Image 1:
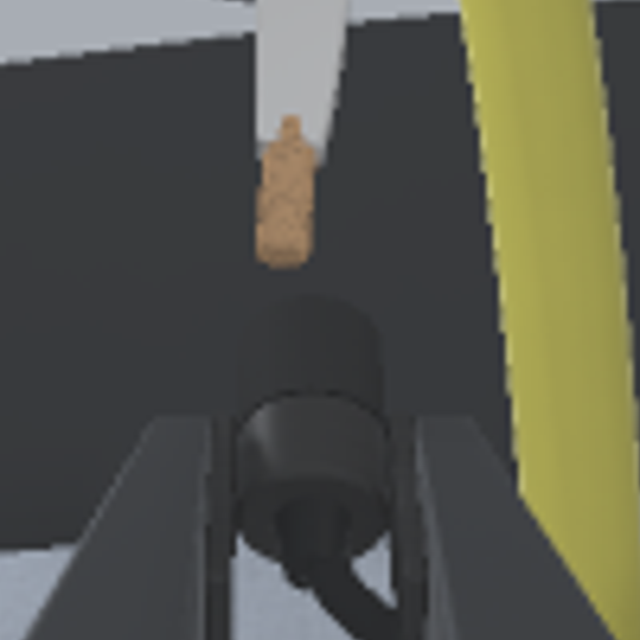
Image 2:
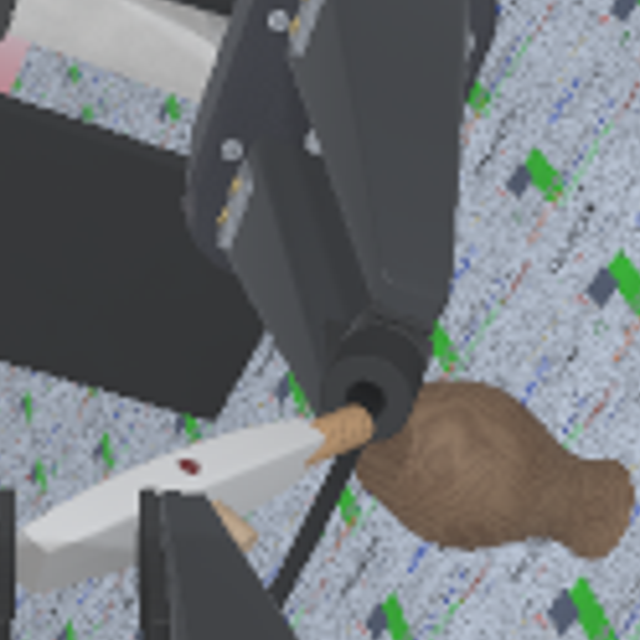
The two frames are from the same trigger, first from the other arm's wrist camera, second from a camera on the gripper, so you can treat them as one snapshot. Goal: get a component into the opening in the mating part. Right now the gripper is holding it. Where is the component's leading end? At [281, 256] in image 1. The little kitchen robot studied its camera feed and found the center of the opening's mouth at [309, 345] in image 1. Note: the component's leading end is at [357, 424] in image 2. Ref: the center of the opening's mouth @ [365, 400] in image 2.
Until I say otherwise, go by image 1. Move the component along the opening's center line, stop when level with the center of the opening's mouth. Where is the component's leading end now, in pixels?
[281, 349]

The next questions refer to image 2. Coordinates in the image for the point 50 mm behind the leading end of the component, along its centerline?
[112, 526]

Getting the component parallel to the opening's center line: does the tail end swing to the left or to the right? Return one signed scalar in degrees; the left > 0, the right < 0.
-25

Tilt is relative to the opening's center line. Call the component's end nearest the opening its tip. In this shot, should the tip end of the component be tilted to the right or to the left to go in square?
It should be tilted to the left.

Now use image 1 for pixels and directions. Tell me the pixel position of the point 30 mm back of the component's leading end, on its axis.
[301, 16]

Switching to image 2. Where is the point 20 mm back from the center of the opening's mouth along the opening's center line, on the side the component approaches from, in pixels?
[339, 455]

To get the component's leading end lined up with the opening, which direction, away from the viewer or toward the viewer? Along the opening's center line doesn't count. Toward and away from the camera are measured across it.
away

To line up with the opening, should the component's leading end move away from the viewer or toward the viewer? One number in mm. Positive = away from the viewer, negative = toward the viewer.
2.8

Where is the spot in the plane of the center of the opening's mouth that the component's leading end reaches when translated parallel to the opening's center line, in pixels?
[375, 386]

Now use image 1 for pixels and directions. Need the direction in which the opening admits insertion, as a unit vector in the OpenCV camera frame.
[0.00, 0.74, -0.67]

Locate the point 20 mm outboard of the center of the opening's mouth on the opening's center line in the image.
[307, 220]

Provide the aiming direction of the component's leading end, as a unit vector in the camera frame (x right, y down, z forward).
[-0.08, 0.95, -0.29]
